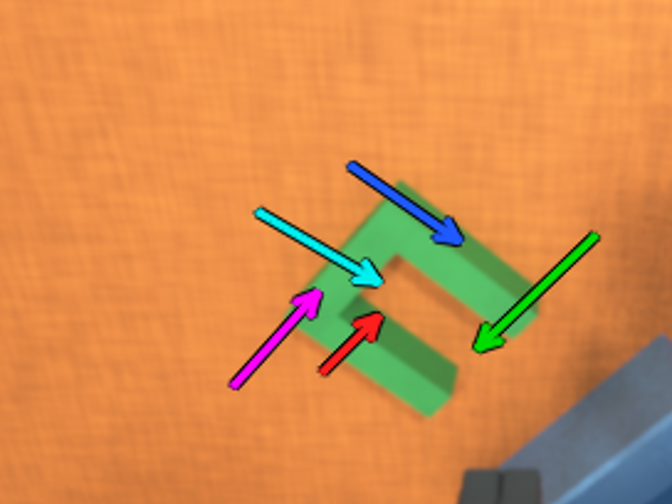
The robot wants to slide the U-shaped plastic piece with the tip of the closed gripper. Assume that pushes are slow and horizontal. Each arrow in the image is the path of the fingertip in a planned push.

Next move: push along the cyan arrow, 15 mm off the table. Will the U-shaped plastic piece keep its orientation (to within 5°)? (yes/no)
yes

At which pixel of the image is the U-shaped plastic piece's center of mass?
[403, 294]

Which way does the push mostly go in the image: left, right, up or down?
right
